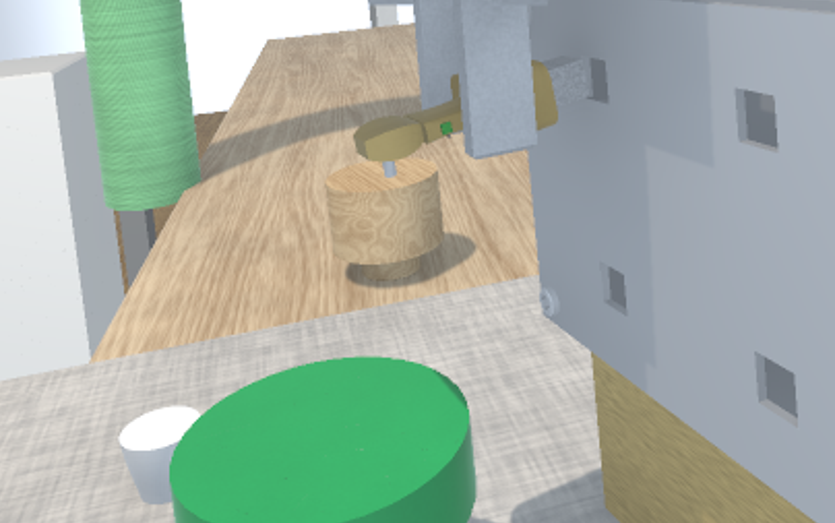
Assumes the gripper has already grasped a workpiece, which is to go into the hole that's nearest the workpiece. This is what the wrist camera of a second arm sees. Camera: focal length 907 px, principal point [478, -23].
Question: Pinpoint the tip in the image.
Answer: [576, 75]
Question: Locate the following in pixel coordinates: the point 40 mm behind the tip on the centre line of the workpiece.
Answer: [393, 136]
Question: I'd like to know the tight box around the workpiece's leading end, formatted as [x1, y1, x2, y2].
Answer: [563, 55, 590, 95]
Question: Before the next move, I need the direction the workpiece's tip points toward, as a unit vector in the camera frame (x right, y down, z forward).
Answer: [0.88, -0.24, 0.41]
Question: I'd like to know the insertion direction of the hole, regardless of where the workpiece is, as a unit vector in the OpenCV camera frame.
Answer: [0.90, -0.12, 0.41]
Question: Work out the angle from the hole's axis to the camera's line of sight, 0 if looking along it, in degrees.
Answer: 59°
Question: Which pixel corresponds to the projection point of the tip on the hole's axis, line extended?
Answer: [591, 80]
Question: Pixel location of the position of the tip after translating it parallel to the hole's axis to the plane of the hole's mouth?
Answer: [580, 74]
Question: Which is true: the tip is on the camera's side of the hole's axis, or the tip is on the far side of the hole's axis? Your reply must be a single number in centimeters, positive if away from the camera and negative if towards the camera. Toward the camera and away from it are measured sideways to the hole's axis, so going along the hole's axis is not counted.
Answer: 0.52
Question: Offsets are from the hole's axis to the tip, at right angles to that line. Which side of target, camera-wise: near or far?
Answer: Far.
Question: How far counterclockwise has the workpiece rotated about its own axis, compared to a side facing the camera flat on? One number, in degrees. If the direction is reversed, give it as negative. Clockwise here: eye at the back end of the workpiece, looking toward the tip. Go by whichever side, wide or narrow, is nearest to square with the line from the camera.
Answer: -17
